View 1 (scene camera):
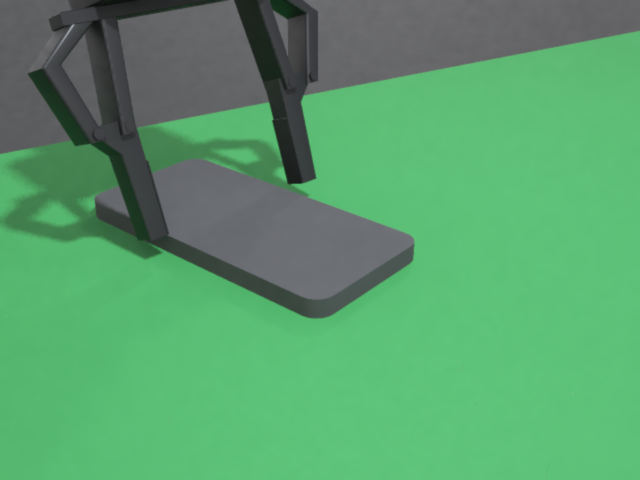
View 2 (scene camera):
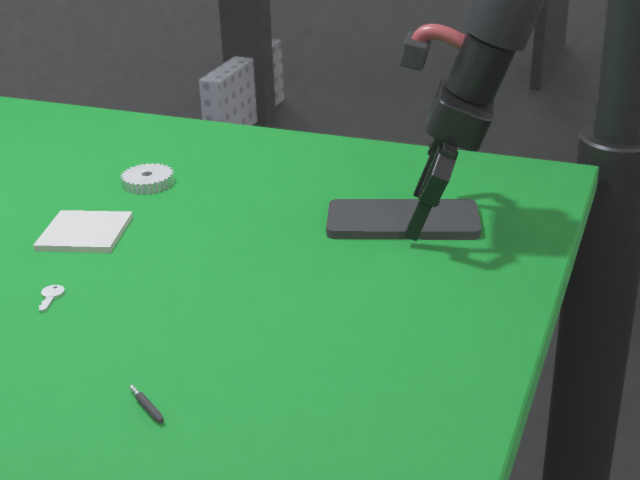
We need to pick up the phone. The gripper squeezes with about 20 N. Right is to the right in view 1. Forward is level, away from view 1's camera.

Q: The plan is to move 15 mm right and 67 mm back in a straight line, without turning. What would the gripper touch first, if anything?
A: The phone
